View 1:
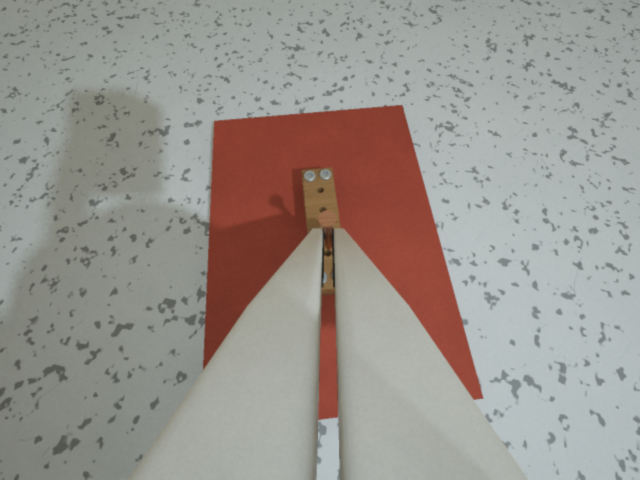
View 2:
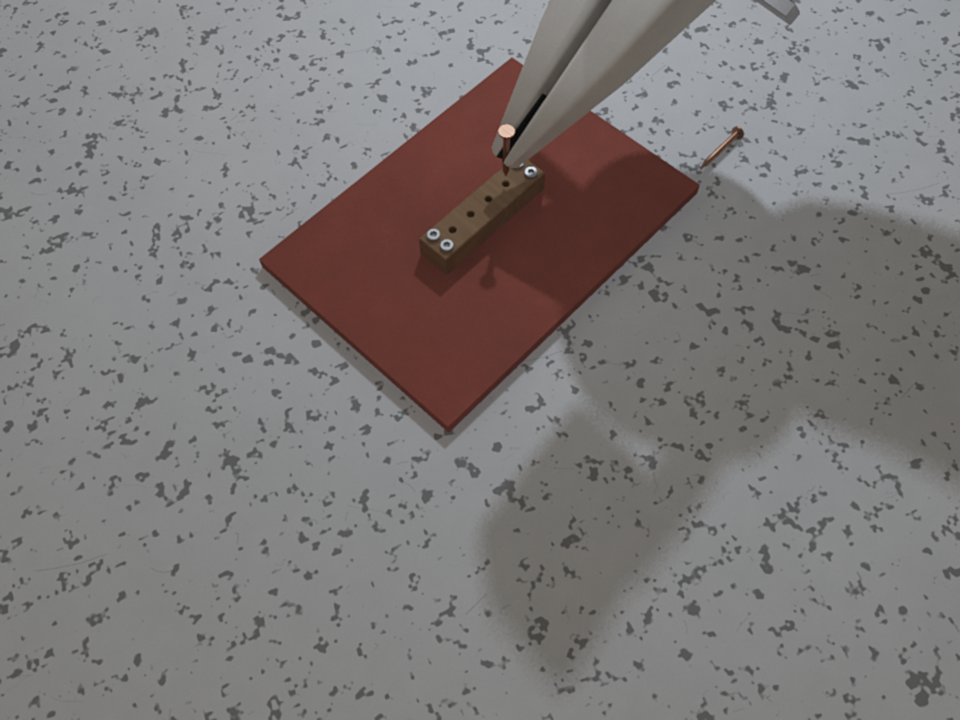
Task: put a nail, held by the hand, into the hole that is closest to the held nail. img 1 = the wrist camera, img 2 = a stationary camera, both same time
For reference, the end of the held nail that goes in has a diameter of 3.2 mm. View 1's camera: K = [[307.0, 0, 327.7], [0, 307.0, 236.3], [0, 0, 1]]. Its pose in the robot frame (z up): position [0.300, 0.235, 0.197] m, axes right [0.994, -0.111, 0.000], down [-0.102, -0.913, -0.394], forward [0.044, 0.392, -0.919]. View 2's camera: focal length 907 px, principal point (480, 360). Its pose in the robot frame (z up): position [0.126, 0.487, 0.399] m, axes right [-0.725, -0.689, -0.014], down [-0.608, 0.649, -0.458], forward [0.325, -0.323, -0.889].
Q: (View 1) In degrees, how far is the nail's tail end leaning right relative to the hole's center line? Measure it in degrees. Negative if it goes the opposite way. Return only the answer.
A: -1
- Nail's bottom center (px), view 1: (328, 250)
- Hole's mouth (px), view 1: (327, 252)
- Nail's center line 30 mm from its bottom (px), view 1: (327, 221)
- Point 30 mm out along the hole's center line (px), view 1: (327, 226)
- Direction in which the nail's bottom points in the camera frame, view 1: [0.02, 0.41, 0.91]
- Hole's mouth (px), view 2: (505, 183)
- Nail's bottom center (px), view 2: (505, 176)
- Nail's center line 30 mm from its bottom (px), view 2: (506, 133)
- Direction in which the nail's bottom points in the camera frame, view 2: [0.02, 0.43, 0.90]
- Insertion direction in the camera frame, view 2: [0.01, 0.46, 0.89]
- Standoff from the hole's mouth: 4.7 mm
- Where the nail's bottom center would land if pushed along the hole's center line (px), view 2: (505, 182)
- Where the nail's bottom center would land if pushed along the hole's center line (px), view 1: (328, 253)

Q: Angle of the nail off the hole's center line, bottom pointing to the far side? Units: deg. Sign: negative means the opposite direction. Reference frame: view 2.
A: 2
